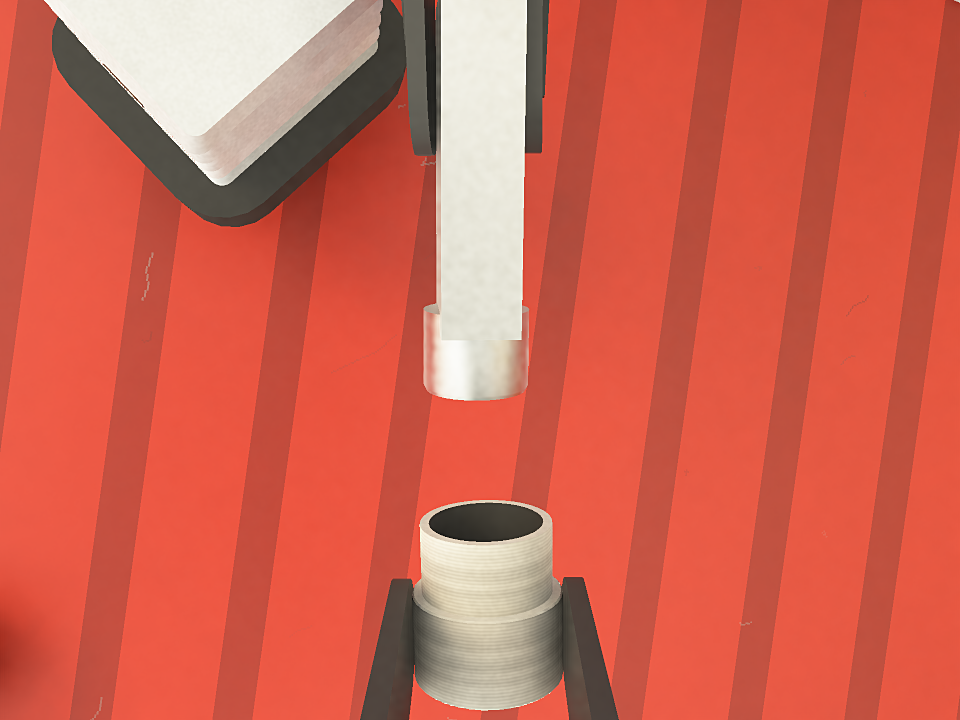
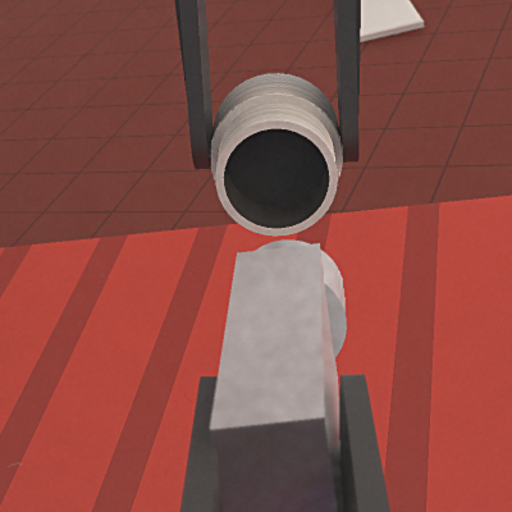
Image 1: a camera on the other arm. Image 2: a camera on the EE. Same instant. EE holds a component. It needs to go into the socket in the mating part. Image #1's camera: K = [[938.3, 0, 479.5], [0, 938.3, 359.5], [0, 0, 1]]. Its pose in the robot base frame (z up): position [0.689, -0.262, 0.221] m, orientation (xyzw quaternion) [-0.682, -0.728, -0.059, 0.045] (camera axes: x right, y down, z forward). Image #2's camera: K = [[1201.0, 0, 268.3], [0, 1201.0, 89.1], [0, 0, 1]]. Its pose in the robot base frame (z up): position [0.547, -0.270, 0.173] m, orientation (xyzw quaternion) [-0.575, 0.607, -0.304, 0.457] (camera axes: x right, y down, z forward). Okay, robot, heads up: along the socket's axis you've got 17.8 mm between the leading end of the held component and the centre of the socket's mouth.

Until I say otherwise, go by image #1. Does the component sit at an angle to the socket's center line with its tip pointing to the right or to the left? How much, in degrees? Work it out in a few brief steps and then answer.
Tip at (475, 388)
50 mm back along its center line: (477, 54)
If it were straight, that would be at (468, 56)
The difference has a component of 9.1 px to the right
At about 6.82 px/mm, that's 9.1 / 6.82 = 1.3 mm
Its rear end leans asin(1.3 / 50) = 1° that way, so its tip points to the left
So: Left, 1 degree

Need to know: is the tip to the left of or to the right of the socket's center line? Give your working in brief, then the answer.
Tip at (475, 388), socket at (485, 521)
Gap along the axis ≈ 17.8 mm
Pushed straight in, it lands at (478, 497)
Its miss has a component of 7.3 px to the left
Scale that way ≈ 6.49 px/mm
Offset = 7.3 / 6.49 = 1.1 mm
So: Left

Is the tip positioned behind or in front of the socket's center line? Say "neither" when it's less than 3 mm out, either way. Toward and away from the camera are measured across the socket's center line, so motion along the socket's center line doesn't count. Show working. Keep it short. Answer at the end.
Image #1: tip at (475, 388), socket at (485, 521)
Image #2: tip at (289, 289), socket at (276, 179)
Let g be the gap along the axis, d the offset away from image #1's camera, and s the offset to the right in image #1
s ≈ -1.1 mm
In image #1 it looks 20.5 mm out along the axis: 0.94 g + 0.34 d = 20.5
In image #2 it looks 16.4 mm out along the axis: 0.34 g + 0.94 d + 0.05 s = 16.4
Solving: g = 17.8 mm, d = 11.1 mm
So: Behind

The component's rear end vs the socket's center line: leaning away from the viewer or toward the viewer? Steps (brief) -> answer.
If it were straight, the component would be seen about 78° from end-on
It's seen about 76° from end-on
Its rear end leans 78 - 76 = 2° toward the viewer, so its tip points away from the viewer
So: Toward

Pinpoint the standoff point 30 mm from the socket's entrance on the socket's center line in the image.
(481, 320)

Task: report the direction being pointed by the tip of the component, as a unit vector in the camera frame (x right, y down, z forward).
[-0.01, 0.98, 0.21]

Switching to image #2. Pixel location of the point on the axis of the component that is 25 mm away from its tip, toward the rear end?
(286, 367)

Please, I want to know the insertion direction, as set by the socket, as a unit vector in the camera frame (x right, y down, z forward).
[0.00, -0.27, 0.96]

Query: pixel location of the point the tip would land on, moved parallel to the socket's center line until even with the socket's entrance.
(287, 242)

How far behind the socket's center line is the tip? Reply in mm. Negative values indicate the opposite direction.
11.0

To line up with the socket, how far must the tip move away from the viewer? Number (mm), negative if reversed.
-11.0

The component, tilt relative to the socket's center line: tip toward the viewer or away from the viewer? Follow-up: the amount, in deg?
Away, 2 degrees

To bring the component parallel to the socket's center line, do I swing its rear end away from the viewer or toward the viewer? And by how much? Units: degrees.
Away, 2 degrees
